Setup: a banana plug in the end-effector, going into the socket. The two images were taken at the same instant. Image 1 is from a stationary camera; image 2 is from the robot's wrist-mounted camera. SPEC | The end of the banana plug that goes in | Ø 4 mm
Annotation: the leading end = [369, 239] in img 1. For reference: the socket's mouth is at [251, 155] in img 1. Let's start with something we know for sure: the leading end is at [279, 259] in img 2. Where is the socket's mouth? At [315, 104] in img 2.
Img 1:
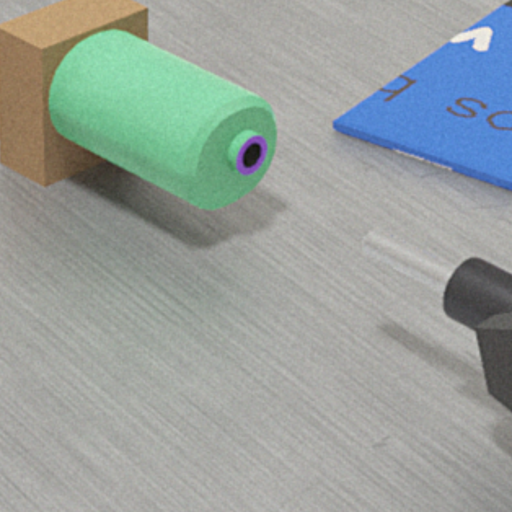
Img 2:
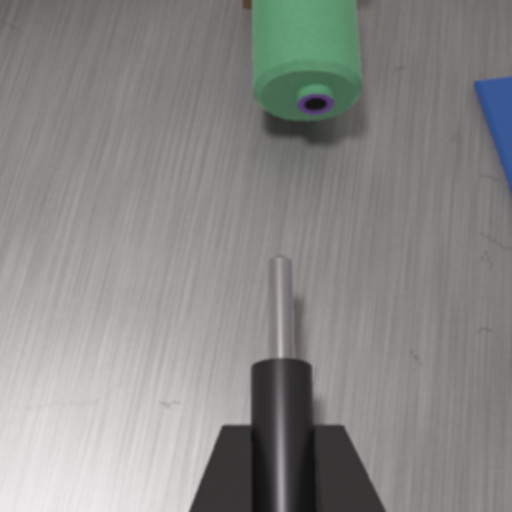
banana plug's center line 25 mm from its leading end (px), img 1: [503, 307]
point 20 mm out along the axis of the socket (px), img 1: [348, 203]
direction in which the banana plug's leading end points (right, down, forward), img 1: [-0.77, -0.34, 0.55]
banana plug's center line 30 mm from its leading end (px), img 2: [282, 447]
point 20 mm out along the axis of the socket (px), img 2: [320, 204]
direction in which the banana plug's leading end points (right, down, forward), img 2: [0.00, -0.91, 0.42]
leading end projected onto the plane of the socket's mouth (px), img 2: [276, 98]
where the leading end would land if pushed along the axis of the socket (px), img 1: [217, 162]
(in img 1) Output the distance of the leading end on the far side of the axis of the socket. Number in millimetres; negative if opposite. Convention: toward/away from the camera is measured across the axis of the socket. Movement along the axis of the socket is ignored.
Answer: -6.5
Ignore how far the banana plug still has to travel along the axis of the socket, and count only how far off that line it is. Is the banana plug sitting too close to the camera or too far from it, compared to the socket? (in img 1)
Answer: Too close
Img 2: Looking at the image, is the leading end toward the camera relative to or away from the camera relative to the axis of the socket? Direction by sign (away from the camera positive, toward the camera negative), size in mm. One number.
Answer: -2.3
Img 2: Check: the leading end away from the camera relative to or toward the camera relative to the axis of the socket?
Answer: toward
